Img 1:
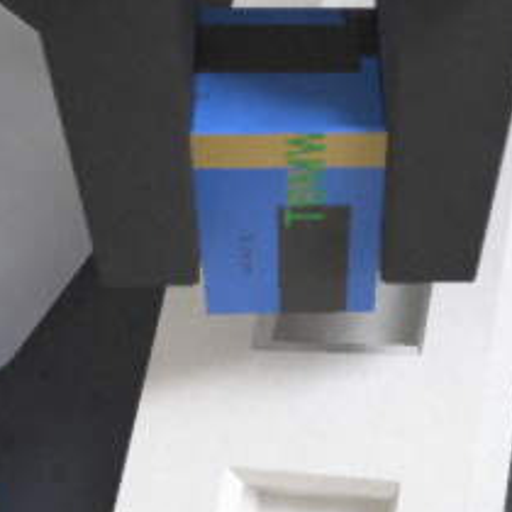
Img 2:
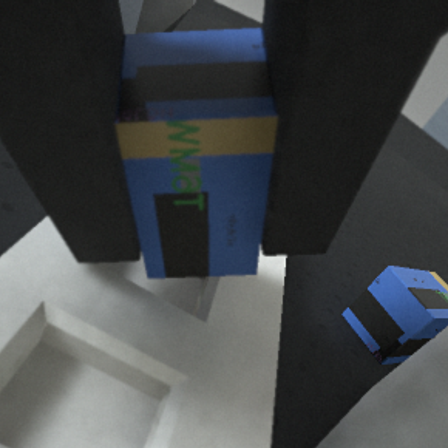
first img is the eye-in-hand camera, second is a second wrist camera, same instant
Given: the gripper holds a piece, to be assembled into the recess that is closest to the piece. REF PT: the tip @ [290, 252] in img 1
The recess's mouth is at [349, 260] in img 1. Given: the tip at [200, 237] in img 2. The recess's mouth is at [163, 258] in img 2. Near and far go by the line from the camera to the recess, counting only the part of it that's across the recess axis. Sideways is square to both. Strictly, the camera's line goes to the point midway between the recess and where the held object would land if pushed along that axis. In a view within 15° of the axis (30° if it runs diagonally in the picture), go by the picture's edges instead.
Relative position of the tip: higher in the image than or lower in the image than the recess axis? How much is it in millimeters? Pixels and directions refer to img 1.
Lower, 3.0 mm
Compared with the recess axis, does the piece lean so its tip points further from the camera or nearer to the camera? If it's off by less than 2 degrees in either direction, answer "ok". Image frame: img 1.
Further
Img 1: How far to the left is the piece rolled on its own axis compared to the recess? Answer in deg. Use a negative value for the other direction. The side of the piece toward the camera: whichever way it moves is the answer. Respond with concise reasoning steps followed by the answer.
Across its tip, its midline runs from [209, 252] to [370, 251]
Matched to the recess, that would run from [213, 234] to [367, 269]
So it's rolled about 17° to the right
So: -17
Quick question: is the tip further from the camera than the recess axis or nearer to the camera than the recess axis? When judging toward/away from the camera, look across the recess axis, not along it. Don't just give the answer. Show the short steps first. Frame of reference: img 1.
Img 1: tip at [290, 252], recess at [349, 260]
Img 2: tip at [200, 237], recess at [163, 258]
Let g be the gap along the axis, d the offset away from img 1's camera, and s the offset downward in img 1
s ≈ 3.0 mm
In img 1 it looks 5.2 mm out along the axis: 0.58 g + 0.81 d - 0.02 s = 5.2
In img 2 it looks 5.6 mm out along the axis: 0.86 g - 0.27 d + 0.43 s = 5.6
Solving: g = 5.8 mm, d = 2.4 mm
So: Further
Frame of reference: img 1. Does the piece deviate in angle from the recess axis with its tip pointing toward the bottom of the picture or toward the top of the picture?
Down
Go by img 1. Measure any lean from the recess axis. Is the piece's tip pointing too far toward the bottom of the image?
Yes
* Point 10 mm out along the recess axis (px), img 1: [301, 223]
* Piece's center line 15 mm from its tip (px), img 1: [289, 145]
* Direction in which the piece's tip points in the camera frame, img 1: [-0.04, 0.64, 0.77]
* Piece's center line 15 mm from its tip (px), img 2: [197, 151]
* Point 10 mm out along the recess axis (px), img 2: [191, 205]
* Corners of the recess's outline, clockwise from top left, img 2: [131, 210], [216, 260], [199, 312], [96, 254]
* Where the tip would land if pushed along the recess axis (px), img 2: [184, 265]
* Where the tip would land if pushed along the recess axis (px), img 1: [317, 272]
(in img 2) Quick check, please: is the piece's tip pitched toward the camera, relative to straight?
No
